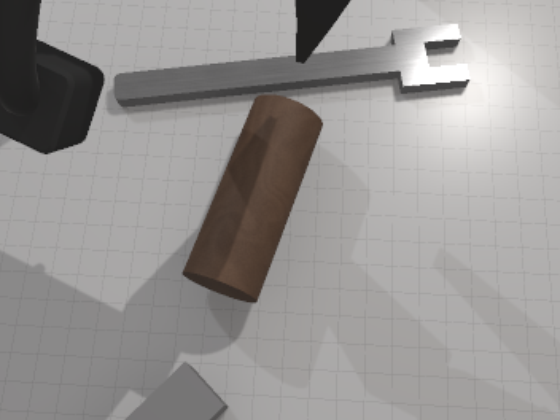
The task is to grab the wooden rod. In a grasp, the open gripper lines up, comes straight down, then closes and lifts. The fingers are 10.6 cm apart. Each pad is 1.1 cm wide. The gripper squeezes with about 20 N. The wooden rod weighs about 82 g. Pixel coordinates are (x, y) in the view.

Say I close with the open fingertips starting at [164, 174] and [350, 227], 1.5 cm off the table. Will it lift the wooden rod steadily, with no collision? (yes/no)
yes
